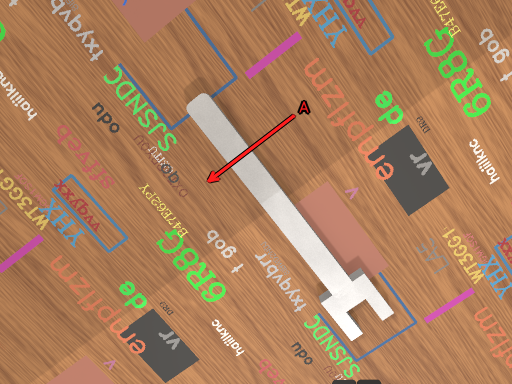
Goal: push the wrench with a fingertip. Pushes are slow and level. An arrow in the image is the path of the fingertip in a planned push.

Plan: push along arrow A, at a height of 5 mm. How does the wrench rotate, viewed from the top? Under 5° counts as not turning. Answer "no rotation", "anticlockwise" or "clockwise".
anticlockwise

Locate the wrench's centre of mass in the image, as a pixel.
[297, 229]
